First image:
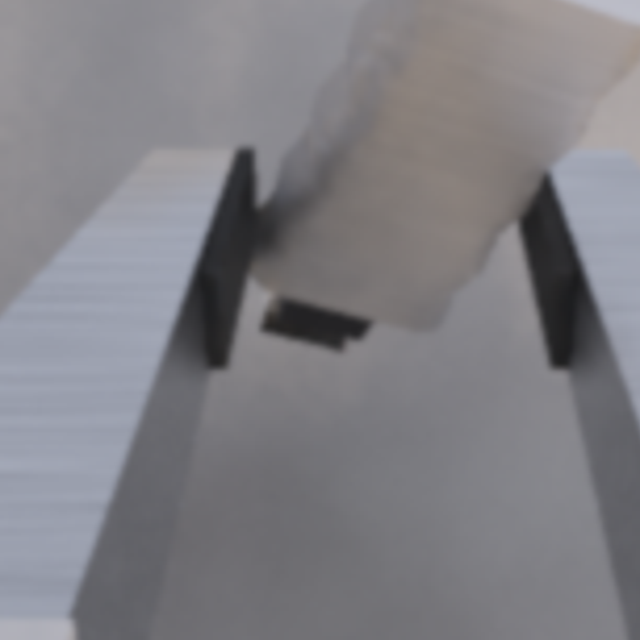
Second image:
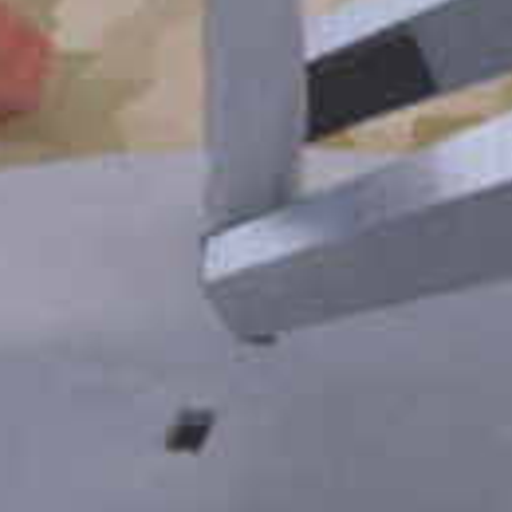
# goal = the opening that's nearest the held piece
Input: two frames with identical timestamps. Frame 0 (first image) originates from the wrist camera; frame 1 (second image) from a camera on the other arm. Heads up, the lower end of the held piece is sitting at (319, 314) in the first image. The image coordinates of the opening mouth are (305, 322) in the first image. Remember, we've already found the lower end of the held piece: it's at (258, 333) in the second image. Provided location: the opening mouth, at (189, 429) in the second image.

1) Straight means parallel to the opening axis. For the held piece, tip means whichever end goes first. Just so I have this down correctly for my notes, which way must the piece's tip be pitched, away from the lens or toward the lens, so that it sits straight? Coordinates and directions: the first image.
Toward

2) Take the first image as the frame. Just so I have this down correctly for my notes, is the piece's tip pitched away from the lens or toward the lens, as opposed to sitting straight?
Away

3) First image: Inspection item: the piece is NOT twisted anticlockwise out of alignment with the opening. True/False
False

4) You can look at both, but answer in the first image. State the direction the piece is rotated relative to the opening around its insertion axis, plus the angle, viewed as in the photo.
counterclockwise, 10°

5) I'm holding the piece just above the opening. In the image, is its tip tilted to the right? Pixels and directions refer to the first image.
No

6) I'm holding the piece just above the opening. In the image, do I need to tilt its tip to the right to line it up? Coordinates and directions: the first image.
Yes

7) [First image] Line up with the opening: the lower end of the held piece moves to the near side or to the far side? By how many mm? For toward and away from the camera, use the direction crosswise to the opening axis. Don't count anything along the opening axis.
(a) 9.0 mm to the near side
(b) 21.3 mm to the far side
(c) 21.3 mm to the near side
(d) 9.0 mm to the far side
d

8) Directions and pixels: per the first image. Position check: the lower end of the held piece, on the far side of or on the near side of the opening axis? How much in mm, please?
9.0 mm to the near side
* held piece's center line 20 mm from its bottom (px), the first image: (405, 177)
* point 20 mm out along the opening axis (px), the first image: (334, 185)
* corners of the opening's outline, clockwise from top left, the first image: (269, 296), (351, 317), (342, 350), (258, 328)
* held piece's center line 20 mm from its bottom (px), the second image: (256, 149)
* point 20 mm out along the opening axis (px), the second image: (170, 271)
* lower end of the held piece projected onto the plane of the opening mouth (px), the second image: (267, 427)
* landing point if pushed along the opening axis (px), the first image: (301, 393)

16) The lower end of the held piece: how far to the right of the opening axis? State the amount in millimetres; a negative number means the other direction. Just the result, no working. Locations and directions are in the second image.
9.0
